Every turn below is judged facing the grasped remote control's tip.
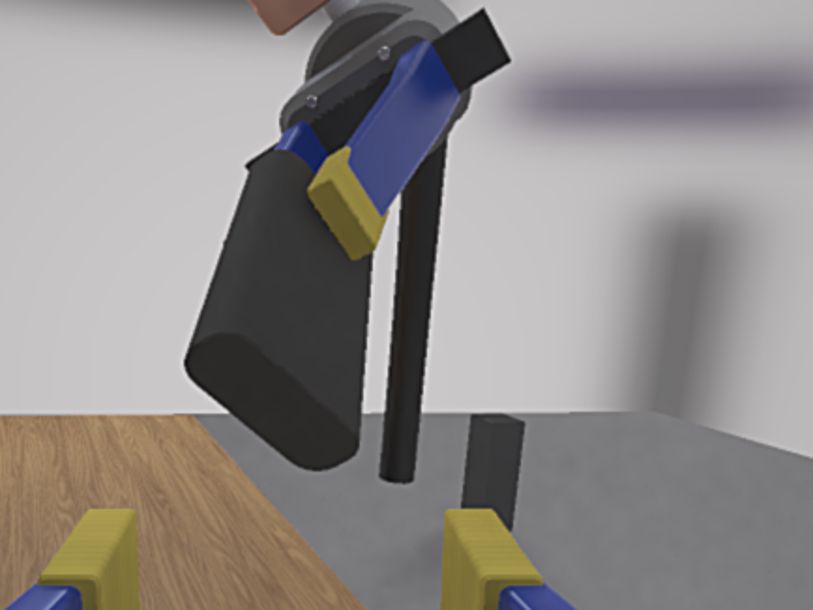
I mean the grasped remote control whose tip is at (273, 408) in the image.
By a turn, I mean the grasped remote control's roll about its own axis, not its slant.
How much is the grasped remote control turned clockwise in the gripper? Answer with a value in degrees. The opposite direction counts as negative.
-6
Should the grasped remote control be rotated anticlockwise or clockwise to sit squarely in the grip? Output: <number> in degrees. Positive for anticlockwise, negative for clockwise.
-6
